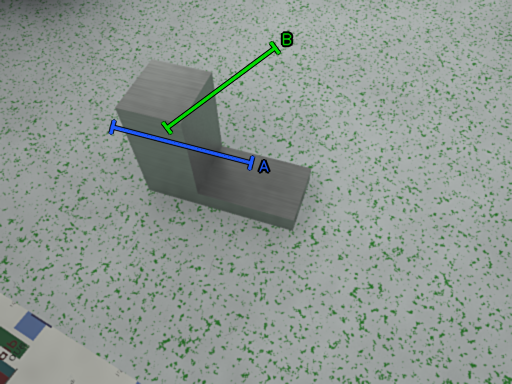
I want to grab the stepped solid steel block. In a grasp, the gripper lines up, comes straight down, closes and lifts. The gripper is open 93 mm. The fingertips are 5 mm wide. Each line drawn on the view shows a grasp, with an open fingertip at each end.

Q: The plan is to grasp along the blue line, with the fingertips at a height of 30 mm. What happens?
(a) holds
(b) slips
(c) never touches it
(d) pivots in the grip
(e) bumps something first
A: a
